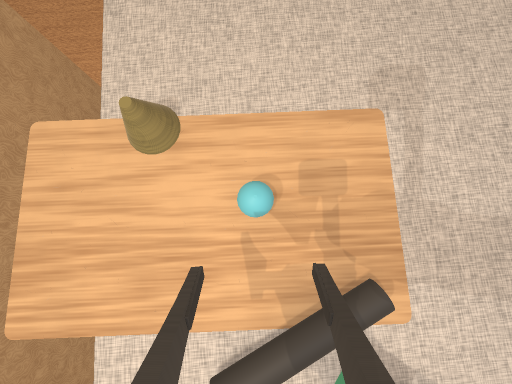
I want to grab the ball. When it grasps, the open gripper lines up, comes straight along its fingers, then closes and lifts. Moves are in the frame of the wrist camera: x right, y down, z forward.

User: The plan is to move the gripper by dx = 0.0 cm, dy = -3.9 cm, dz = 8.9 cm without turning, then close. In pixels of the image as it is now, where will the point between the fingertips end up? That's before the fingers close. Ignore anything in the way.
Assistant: (257, 201)

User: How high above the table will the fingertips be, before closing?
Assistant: 2.1 cm

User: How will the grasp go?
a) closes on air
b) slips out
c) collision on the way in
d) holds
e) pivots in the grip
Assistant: d
